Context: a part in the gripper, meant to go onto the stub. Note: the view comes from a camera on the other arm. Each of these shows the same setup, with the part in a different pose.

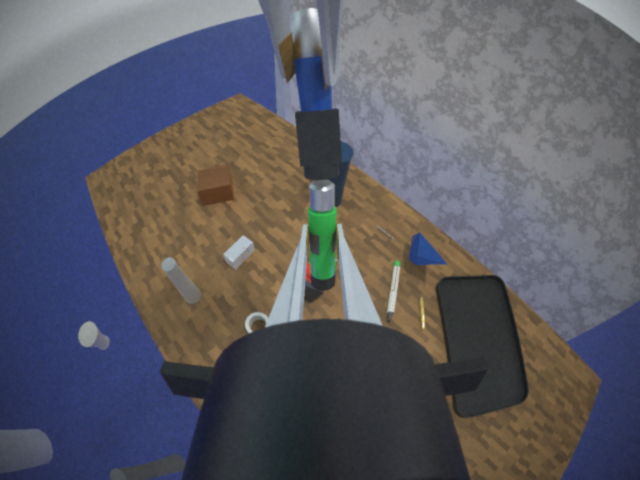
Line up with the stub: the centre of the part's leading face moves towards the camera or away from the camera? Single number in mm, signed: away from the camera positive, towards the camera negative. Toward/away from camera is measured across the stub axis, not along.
0.0
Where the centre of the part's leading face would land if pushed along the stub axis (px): [321, 182]

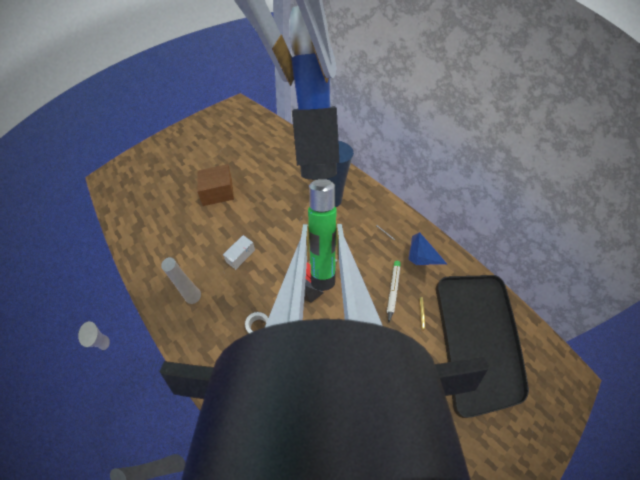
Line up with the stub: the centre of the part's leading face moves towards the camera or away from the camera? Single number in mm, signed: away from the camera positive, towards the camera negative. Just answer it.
2.7
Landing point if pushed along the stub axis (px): [319, 184]

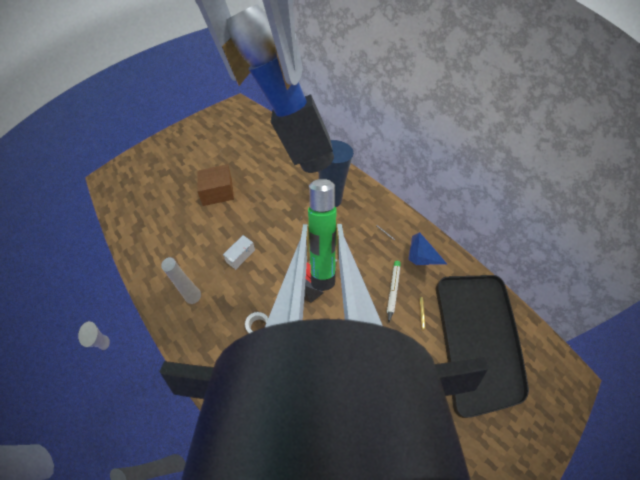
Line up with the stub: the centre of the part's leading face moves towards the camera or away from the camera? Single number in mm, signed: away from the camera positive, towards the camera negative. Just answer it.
-5.5
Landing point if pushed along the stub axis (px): [318, 179]
